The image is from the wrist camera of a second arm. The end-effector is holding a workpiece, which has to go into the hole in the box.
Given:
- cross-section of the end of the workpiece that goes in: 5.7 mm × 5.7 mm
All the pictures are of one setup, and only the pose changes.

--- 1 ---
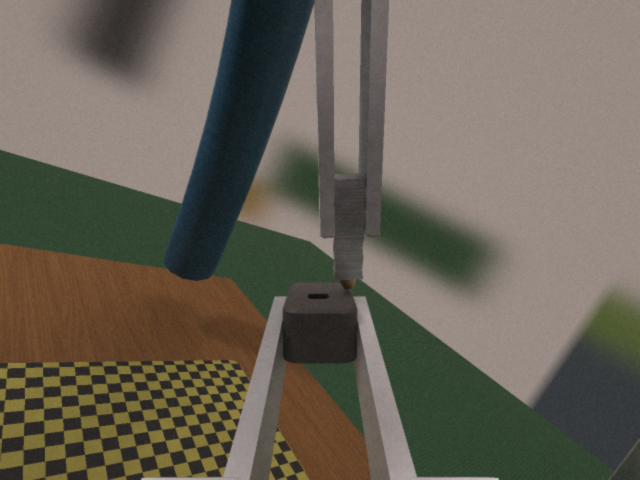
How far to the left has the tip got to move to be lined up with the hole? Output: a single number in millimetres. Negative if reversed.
+10
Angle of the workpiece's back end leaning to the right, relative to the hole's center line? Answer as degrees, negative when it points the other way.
-1
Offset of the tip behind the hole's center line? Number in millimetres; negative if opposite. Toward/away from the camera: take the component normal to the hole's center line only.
+7
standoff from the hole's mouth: 1 mm

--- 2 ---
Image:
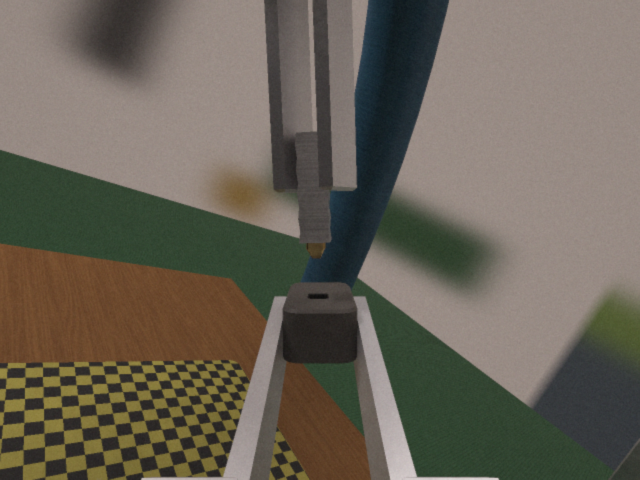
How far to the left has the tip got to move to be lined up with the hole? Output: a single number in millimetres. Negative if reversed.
-1
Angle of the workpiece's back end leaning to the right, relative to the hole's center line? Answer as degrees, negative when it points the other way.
-2
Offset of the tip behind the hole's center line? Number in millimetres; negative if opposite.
-2
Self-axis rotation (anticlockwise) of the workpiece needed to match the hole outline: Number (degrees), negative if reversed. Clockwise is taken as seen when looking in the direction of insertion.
+5
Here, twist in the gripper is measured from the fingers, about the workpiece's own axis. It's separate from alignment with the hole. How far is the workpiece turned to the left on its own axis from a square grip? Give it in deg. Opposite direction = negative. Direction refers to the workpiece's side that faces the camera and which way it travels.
-20
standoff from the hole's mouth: 13 mm

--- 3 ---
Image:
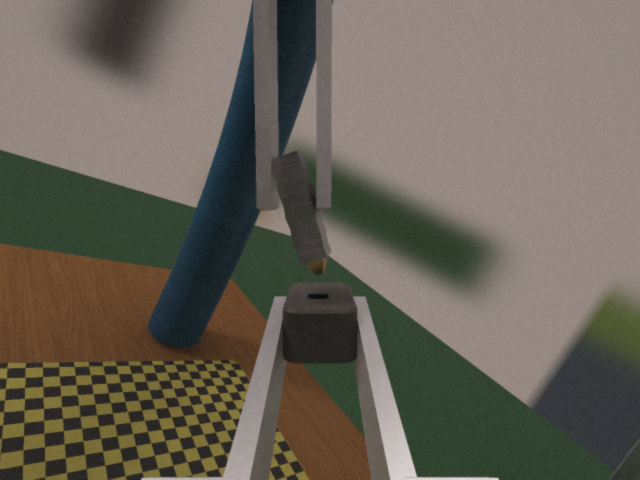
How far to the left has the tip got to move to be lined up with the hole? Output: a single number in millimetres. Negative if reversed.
+1
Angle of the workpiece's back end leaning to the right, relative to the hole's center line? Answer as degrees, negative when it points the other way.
-16
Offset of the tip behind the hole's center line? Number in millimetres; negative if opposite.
-2
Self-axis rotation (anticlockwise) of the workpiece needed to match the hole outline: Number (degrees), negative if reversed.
+10
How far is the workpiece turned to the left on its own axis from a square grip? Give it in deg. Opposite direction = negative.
+10
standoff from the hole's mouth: 8 mm

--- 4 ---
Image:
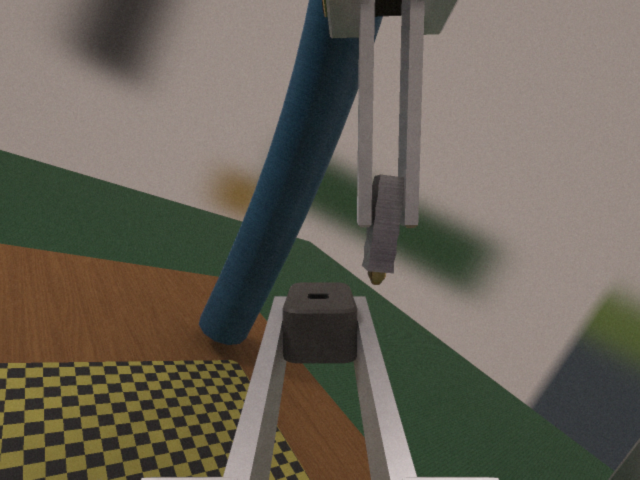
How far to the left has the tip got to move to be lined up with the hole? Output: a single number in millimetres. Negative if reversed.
+20
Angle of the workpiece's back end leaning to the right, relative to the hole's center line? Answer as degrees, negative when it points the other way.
+6
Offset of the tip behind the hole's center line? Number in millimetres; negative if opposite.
+13
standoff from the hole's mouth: 1 mm

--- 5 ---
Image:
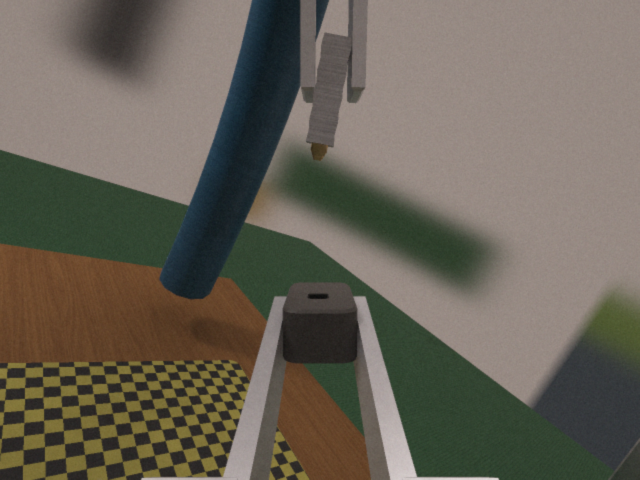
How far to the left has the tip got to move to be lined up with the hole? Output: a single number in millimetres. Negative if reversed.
0
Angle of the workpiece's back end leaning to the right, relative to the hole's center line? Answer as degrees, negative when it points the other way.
+10
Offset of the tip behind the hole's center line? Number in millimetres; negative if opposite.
+10
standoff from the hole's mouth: 46 mm

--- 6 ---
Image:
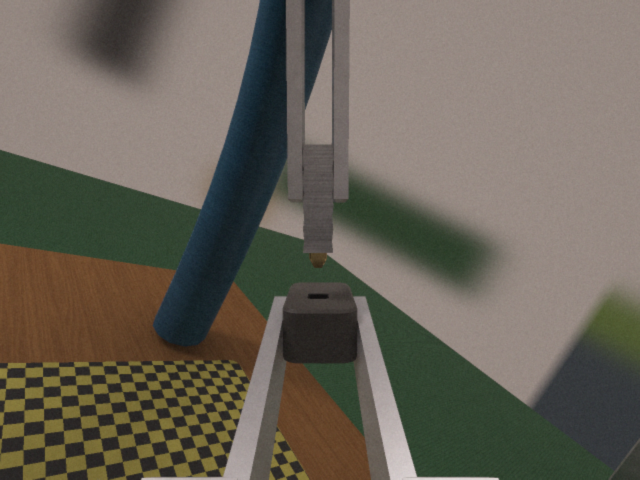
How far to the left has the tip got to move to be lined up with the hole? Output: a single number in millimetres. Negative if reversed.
0
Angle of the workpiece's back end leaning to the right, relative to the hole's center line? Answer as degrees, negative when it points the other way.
0
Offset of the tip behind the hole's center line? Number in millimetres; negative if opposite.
0
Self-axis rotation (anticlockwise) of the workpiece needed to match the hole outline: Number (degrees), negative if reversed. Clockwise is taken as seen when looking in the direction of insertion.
0
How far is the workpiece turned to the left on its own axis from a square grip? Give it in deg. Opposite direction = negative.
0
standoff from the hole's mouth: 10 mm

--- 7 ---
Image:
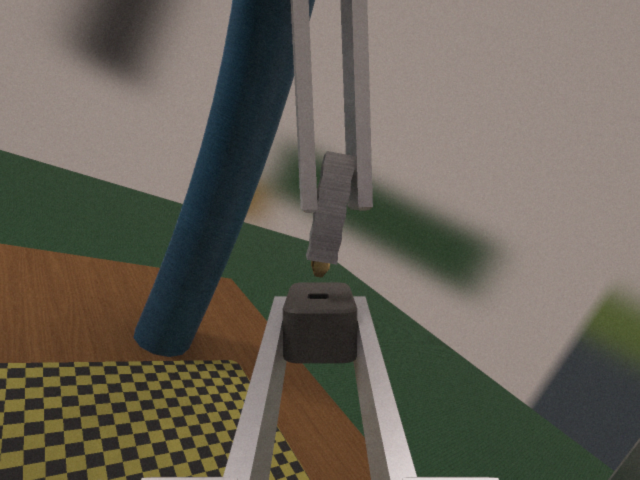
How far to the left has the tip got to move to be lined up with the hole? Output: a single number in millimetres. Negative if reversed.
0
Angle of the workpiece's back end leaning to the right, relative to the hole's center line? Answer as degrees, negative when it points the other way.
+10
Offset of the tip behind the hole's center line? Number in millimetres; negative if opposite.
-3
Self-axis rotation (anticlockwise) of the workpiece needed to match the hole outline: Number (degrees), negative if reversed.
-5
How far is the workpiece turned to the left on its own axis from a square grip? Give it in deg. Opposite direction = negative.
0
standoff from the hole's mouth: 7 mm
